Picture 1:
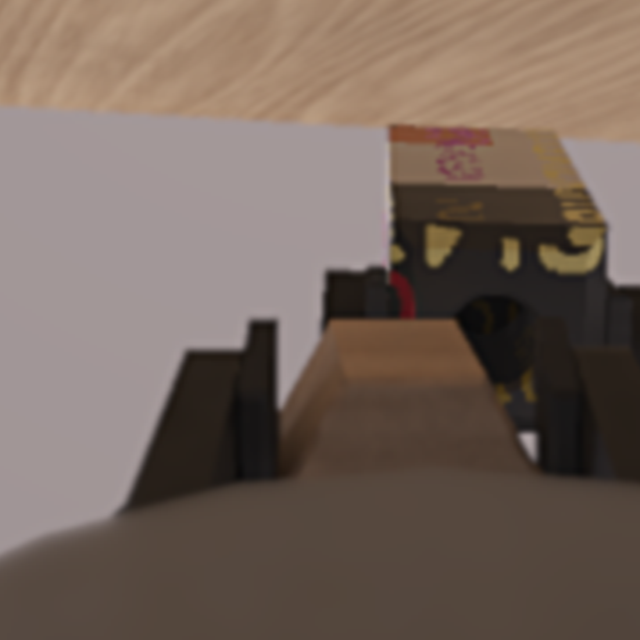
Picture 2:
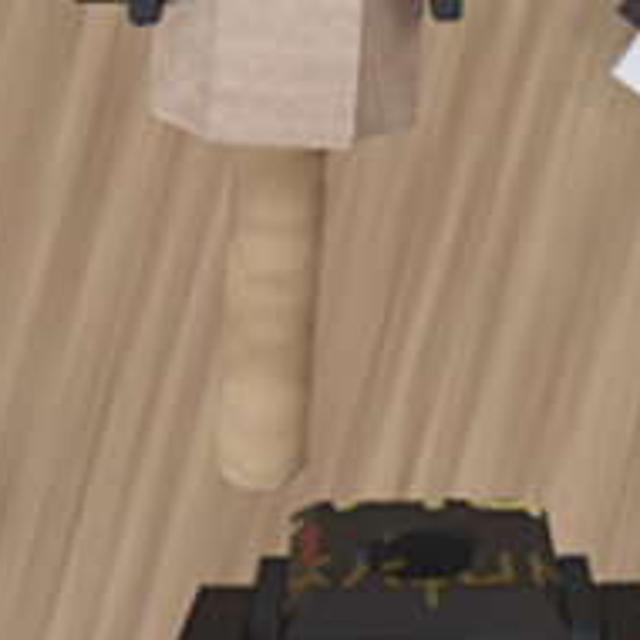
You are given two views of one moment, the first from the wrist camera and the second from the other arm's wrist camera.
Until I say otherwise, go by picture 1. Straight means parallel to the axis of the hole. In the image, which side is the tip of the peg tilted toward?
Left

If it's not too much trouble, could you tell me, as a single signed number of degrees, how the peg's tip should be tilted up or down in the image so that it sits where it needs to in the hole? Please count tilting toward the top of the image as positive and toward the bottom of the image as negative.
+3°

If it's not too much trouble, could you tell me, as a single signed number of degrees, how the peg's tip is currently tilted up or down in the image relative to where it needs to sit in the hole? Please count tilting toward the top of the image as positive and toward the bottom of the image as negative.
-3°

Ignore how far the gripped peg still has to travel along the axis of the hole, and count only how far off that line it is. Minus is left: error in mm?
-11.6 mm

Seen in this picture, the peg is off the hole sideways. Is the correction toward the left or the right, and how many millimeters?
Toward the right, 11.6 mm
